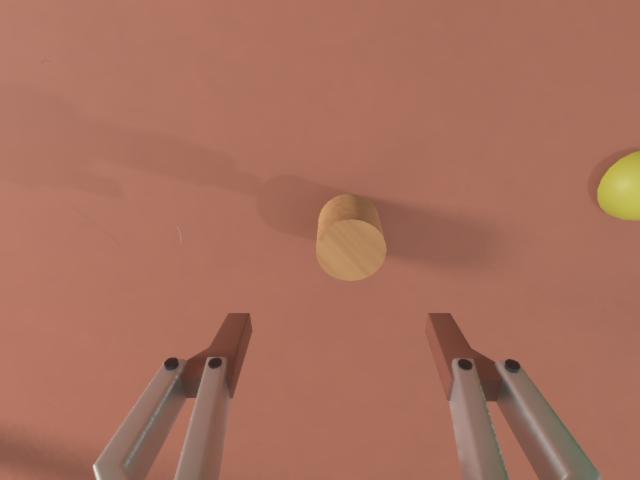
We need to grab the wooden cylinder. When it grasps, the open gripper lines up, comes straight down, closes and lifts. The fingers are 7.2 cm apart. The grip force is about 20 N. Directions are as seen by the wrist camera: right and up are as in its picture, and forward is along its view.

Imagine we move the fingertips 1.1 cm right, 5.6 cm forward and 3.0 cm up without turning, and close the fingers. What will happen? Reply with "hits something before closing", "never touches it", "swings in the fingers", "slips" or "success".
success
